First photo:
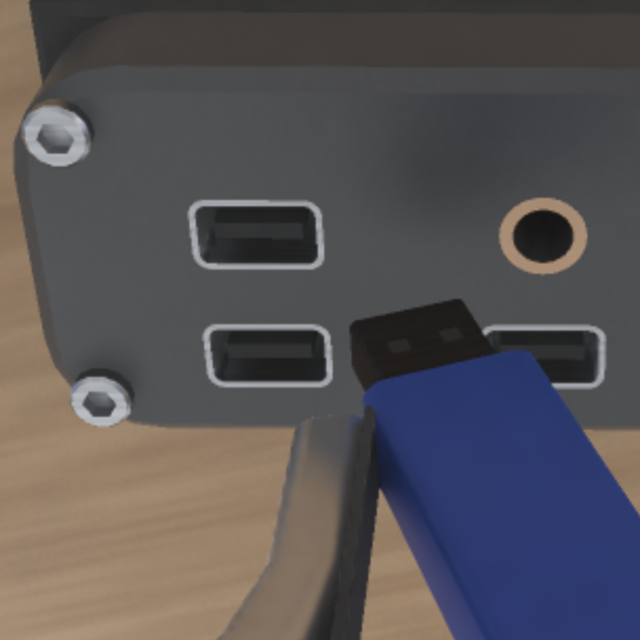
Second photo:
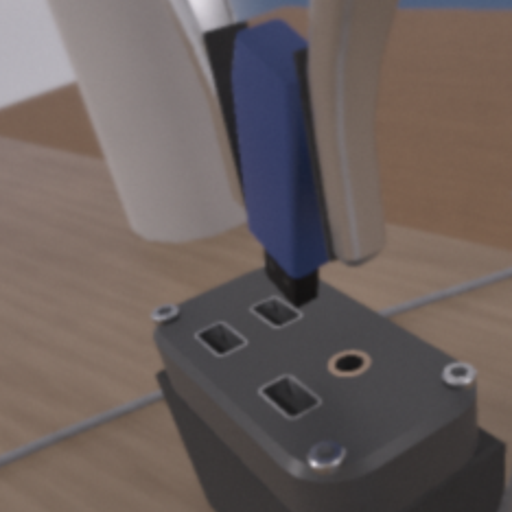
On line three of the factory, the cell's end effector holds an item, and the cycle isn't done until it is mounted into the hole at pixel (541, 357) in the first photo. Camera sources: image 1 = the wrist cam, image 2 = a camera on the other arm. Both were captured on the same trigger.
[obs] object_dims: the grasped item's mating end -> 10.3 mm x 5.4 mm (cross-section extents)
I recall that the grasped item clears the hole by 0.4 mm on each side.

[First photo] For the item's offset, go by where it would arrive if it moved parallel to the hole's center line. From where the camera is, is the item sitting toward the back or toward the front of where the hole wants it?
front
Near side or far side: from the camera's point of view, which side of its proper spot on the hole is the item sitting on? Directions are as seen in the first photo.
Near side
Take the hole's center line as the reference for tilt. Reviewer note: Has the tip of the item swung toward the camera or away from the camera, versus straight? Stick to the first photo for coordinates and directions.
The tip has swung 2.3° toward the camera.
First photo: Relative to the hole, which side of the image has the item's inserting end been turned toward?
Left
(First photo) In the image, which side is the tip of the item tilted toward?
Left
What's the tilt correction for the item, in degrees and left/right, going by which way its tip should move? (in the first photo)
22.3° right
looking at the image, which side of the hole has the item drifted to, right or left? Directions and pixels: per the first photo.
left
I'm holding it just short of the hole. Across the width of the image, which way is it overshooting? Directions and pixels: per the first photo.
To the left.
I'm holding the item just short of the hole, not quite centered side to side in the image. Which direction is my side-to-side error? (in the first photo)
Leftward.
